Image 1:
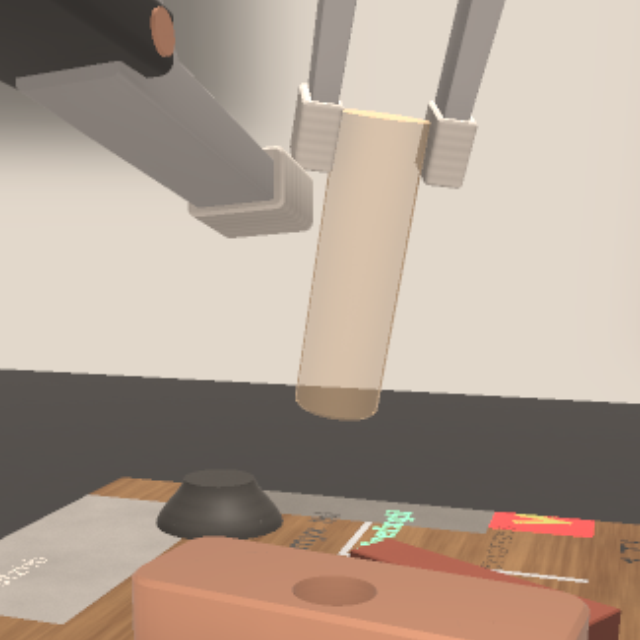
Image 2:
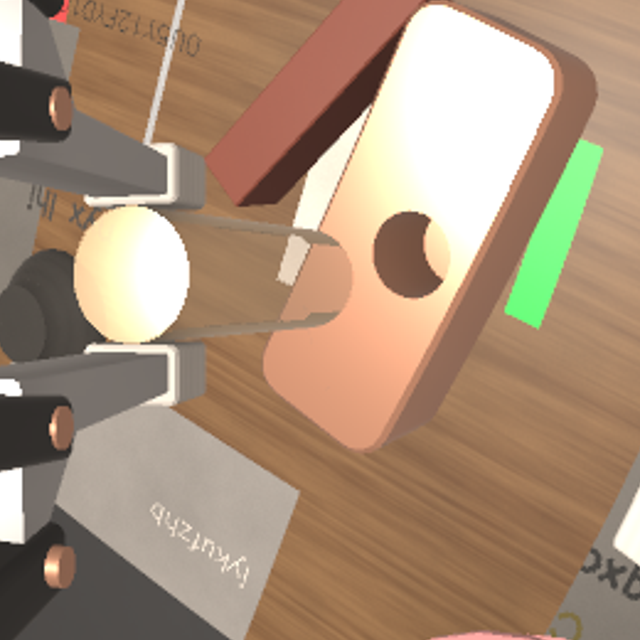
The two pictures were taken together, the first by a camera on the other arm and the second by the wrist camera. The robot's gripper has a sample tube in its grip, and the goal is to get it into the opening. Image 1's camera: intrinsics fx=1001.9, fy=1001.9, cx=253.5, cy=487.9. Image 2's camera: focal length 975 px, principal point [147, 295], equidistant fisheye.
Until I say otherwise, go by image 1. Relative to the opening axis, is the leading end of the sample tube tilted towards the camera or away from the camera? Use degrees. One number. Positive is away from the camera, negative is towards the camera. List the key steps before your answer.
If it were straight, the sample tube would be seen about 80° from end-on
It's seen about 71° from end-on
Its tail end leans 80 - 71 = 9° towards the camera, so its leading end points away from the camera
Answer: 9
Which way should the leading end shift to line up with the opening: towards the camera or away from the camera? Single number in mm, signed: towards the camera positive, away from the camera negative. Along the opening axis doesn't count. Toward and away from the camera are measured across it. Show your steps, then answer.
Image 1: leading end at [335, 406], opening at [334, 590]
Image 2: leading end at [309, 278], opening at [410, 254]
Let g be the gap along the axis, d the offset away from image 1's camera, and s the offset to the right in image 1
s ≈ -0.7 mm
In image 1 it looks 45.8 mm out along the axis: 0.93 g + 0.36 d = 45.8
In image 2 it looks 22.2 mm out along the axis: 0.46 g + 0.85 d - 0.27 s = 22.2
Solving: g = 49.6 mm, d = -1.0 mm
Answer: -1.0
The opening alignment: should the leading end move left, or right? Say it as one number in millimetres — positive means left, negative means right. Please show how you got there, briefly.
Leading end at [335, 406], opening at [334, 590]
Gap along the axis ≈ 49.3 mm
Pushed straight in, it lands at [331, 591]
Its miss has a component of 2.6 px left
Scale that way ≈ 3.8 px/mm
Offset = 2.6 / 3.8 = 0.7 mm
Answer: -0.7
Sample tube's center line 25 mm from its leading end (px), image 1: [351, 309]
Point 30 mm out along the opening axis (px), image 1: [336, 480]
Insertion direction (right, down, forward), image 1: [0.00, 0.97, 0.26]
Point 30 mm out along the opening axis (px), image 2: [351, 266]
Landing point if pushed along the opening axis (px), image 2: [412, 258]
